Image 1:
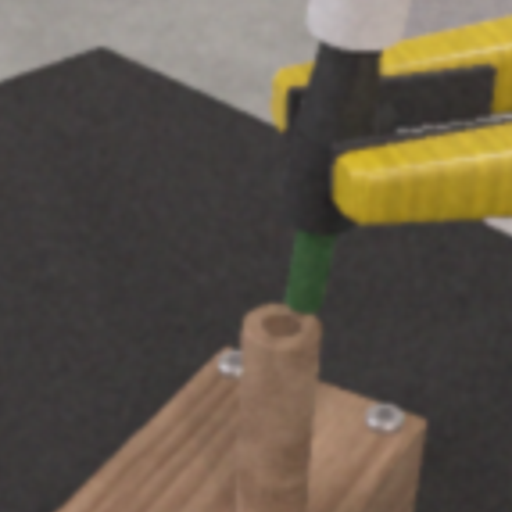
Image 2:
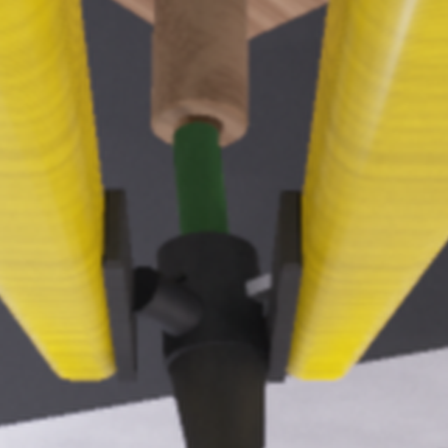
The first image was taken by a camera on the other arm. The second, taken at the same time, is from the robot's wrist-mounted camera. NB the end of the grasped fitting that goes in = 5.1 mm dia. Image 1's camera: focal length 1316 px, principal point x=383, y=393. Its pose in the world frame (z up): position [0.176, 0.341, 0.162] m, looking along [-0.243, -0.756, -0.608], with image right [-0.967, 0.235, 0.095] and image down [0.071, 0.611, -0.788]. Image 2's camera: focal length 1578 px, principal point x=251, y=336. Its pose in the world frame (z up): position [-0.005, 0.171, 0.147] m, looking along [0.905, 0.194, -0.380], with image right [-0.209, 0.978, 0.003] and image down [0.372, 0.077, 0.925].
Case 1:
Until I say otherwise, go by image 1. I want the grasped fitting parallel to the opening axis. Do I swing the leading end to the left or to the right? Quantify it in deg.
5° right

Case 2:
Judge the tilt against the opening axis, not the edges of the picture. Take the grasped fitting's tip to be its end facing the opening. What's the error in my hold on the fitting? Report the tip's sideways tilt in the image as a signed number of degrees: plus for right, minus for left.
-5°

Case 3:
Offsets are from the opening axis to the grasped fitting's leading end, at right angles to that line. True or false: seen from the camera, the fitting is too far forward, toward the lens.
False

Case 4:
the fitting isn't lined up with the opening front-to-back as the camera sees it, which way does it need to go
forward, toward the camera

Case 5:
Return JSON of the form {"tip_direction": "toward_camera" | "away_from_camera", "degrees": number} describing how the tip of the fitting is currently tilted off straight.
{"tip_direction": "away_from_camera", "degrees": 4}

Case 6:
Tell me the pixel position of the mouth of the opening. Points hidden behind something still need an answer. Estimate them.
x=282, y=324

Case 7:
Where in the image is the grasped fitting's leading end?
x=303, y=303

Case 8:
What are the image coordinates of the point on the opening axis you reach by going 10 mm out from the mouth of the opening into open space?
x=286, y=261

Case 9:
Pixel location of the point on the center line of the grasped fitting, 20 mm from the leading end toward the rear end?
x=327, y=177

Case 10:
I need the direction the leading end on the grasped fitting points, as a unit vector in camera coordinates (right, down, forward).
[-0.19, 0.74, 0.65]

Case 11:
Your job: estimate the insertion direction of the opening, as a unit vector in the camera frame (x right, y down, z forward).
[-0.10, 0.79, 0.61]

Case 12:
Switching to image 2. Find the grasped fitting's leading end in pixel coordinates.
x=195, y=134

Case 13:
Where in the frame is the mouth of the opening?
x=199, y=127

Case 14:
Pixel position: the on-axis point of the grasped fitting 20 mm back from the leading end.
x=211, y=300

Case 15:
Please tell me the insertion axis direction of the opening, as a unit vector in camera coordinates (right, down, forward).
[0.00, -0.93, 0.38]

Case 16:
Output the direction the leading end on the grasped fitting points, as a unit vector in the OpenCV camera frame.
[-0.10, -0.90, 0.43]

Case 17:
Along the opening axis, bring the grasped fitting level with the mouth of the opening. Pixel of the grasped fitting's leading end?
x=195, y=113

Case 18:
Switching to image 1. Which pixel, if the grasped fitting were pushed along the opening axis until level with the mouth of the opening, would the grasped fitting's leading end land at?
x=302, y=319
